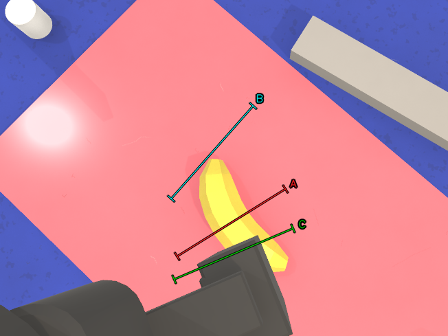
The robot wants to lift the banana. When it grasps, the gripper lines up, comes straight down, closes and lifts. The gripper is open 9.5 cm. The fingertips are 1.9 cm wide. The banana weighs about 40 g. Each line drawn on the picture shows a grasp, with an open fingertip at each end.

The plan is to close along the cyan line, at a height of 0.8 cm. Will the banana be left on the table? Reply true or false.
true
